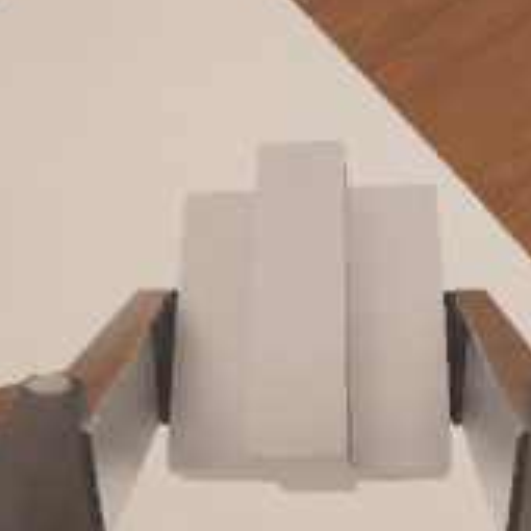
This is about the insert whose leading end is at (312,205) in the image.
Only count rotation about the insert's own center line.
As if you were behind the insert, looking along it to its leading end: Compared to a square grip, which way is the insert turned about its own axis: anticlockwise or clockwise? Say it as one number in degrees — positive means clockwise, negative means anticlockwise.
-4
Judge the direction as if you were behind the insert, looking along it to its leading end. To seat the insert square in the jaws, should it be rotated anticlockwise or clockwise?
Clockwise
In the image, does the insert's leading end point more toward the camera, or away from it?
Away
